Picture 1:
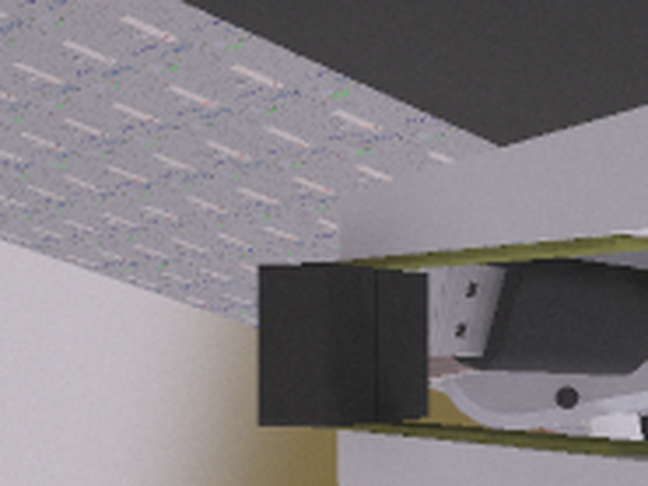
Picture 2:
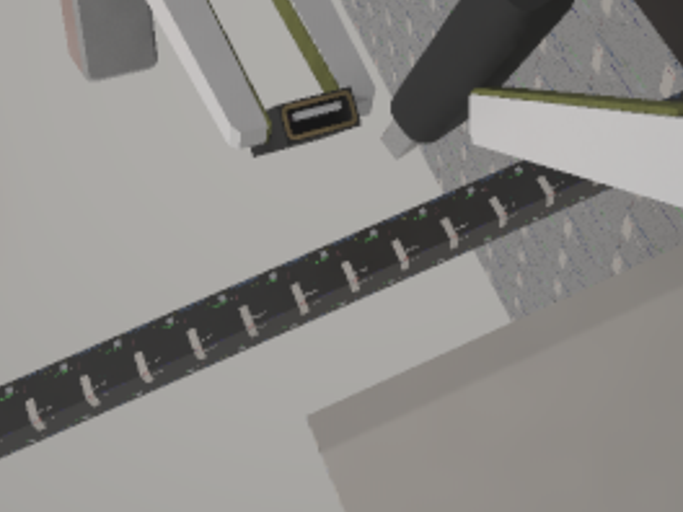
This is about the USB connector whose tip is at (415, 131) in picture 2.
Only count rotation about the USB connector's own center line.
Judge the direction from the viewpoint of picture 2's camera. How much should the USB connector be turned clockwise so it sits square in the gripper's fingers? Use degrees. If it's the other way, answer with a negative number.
30.6
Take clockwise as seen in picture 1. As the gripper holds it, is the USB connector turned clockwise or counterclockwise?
clockwise
